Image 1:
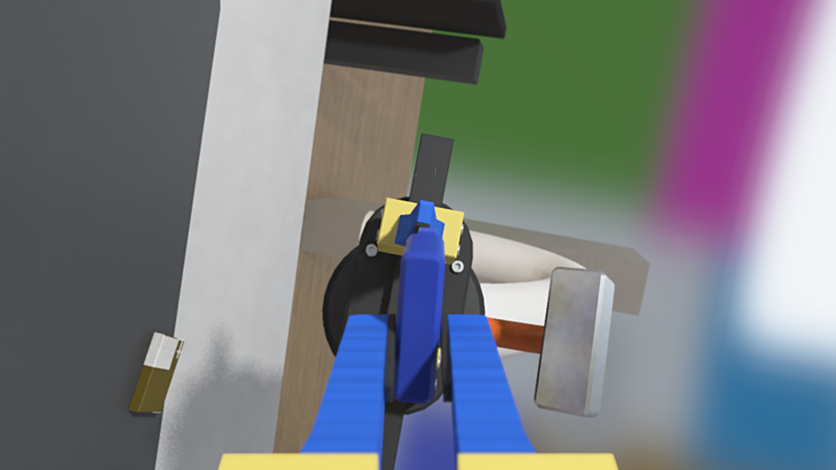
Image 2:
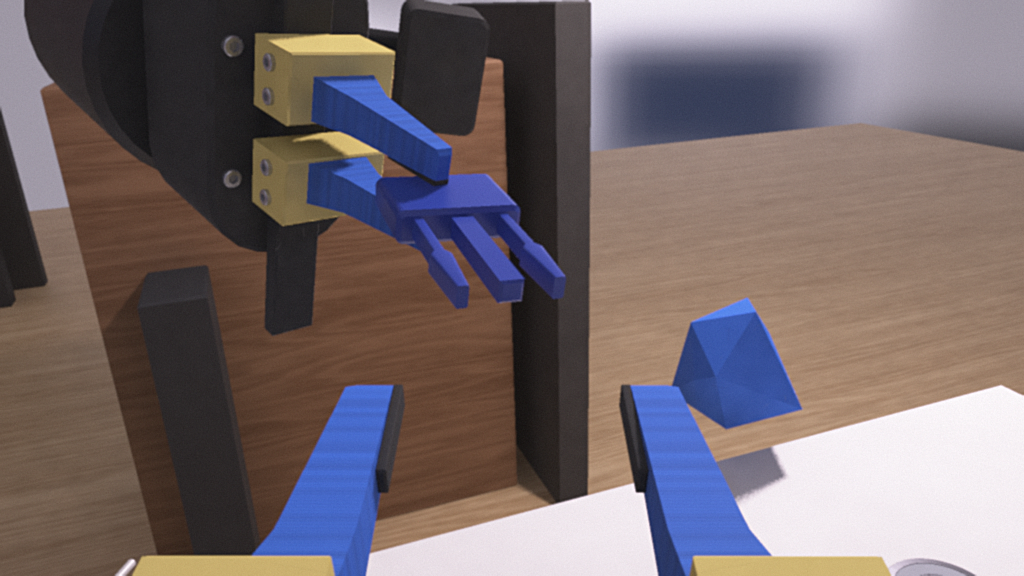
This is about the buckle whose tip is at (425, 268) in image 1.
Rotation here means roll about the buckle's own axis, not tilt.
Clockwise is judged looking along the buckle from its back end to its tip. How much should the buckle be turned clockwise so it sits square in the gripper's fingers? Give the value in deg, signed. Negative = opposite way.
-4

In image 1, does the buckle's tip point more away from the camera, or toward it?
away

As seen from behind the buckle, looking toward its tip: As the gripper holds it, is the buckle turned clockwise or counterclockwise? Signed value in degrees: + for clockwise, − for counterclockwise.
4

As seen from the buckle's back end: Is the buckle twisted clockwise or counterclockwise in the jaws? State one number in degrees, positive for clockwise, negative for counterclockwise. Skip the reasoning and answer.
4
